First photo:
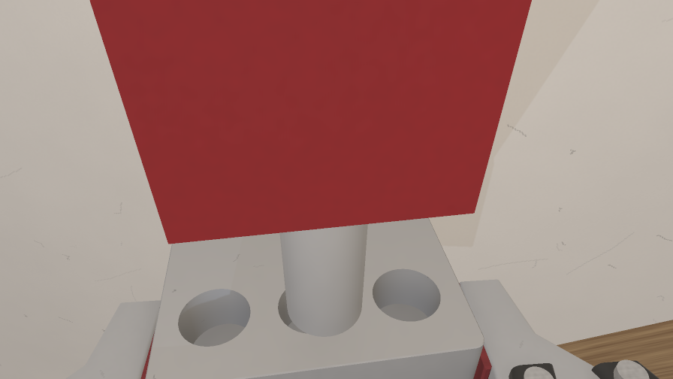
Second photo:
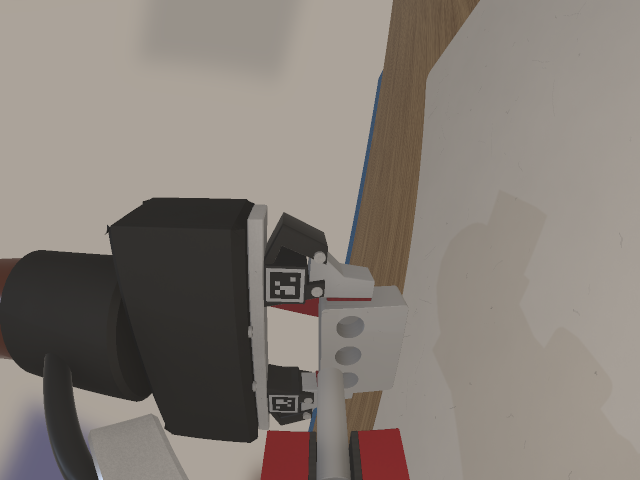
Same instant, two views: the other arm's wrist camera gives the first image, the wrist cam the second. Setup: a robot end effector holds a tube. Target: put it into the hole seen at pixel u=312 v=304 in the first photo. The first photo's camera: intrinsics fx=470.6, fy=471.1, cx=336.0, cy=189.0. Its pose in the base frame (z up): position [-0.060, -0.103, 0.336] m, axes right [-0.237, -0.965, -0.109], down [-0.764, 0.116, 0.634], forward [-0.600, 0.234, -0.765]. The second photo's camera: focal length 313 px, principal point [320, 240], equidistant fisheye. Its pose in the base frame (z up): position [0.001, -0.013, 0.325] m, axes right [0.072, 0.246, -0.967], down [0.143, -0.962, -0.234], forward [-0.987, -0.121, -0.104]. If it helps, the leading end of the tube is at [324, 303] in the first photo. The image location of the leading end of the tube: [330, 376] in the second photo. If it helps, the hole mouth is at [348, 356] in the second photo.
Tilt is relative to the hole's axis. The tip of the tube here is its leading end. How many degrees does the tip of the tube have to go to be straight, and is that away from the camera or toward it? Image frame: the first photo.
3.6°, toward the camera
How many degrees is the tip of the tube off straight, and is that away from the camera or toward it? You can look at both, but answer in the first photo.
3.6°, away from the camera
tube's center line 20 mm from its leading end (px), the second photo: [331, 412]
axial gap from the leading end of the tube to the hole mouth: 11.0 mm
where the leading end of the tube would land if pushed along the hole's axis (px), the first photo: [325, 348]
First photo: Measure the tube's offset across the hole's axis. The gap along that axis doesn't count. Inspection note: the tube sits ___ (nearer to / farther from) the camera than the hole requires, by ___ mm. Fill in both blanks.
Nearer to, 9.1 mm
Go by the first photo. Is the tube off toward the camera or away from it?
toward
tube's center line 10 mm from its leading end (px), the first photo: [324, 258]
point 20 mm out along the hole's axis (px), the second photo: [354, 388]
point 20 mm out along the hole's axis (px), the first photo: [308, 217]
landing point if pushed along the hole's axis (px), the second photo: [328, 358]
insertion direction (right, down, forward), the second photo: [-0.06, -0.37, 0.93]
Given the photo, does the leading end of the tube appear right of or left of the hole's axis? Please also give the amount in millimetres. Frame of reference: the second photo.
9.3 mm left
